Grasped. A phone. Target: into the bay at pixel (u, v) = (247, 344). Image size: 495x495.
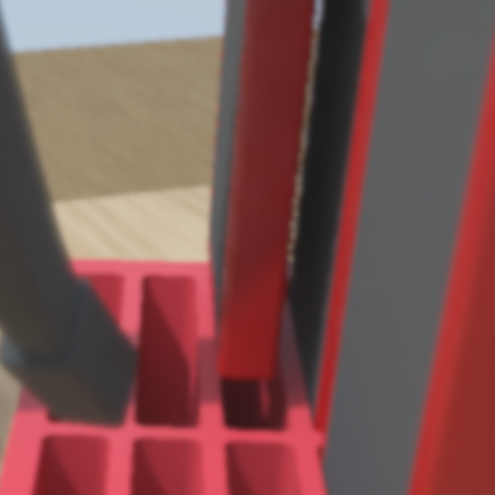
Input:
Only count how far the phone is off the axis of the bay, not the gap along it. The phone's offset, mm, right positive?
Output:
-2.4 mm
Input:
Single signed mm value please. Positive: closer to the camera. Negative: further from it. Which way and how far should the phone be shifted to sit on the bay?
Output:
5.7
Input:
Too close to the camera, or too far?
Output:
Too far.
